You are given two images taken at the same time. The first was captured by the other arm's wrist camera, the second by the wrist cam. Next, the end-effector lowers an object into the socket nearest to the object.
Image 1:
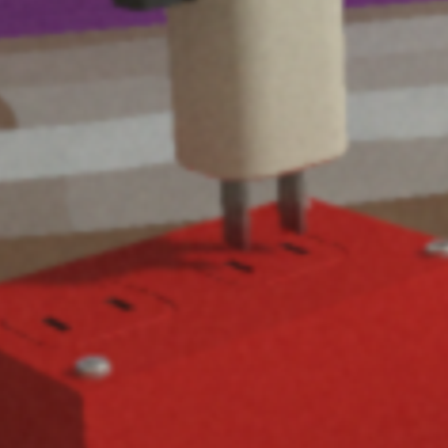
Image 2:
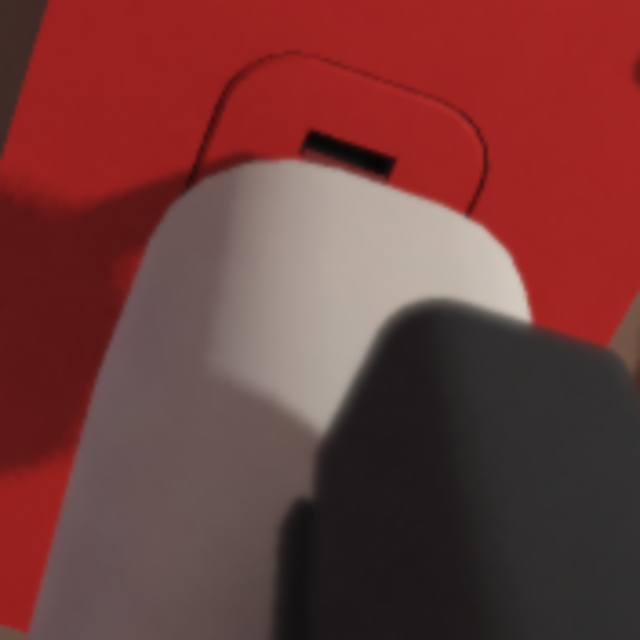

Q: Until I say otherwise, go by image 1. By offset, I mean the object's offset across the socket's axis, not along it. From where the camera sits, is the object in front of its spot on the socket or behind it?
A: behind
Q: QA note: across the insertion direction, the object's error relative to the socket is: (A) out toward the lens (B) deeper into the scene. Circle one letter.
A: B
